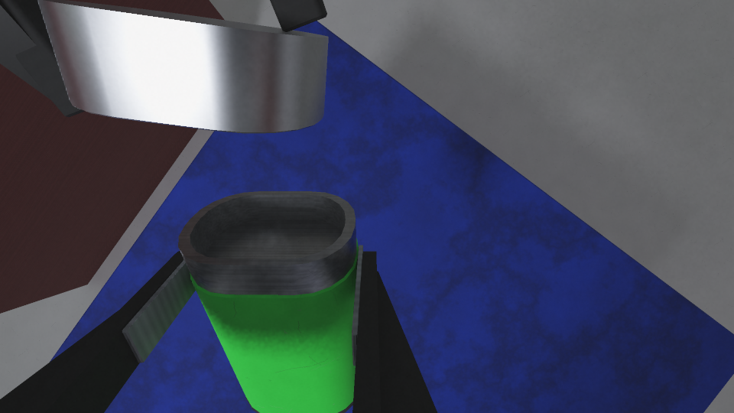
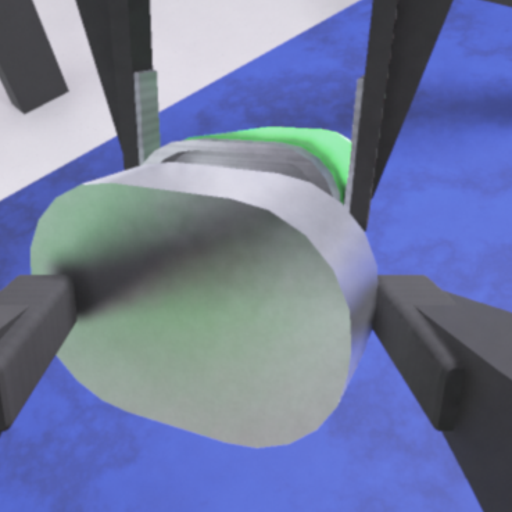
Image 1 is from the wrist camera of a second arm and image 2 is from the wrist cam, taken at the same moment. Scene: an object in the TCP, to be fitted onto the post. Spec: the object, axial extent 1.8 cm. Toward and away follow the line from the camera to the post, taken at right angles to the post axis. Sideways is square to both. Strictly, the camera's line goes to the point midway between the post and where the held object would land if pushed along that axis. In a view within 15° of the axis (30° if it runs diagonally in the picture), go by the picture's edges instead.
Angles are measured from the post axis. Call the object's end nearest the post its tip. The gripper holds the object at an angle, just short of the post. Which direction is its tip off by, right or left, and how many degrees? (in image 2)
Right, 8.1 degrees
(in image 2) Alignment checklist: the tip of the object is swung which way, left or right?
right
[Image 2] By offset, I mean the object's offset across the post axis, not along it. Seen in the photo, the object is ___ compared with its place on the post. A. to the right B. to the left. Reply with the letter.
A
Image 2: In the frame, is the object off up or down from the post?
down
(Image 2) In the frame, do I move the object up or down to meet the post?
up
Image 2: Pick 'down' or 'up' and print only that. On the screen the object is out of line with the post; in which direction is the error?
down
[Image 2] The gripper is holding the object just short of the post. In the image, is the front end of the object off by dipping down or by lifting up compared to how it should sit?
up
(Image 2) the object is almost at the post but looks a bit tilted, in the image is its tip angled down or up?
its tip is angled up.
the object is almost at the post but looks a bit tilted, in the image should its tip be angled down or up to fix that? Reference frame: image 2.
its tip should be angled down.
